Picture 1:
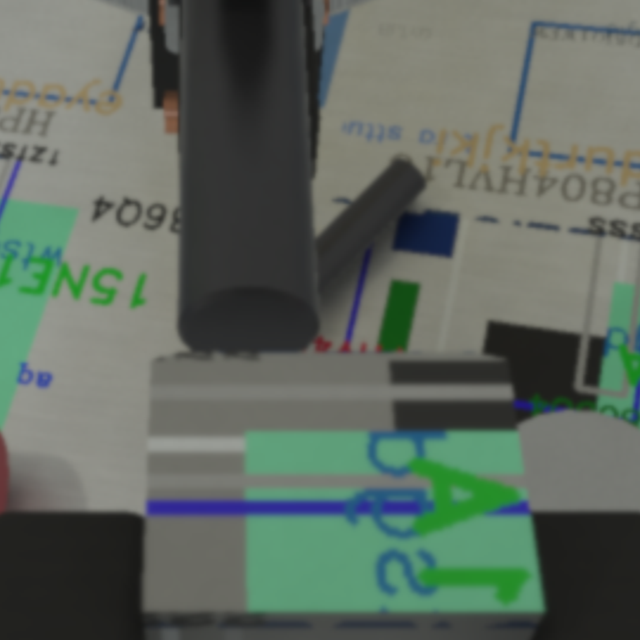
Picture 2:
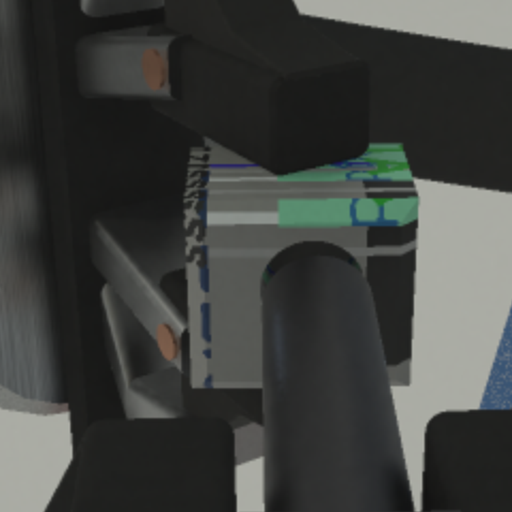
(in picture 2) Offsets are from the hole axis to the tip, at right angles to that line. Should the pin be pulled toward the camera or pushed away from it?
pushed
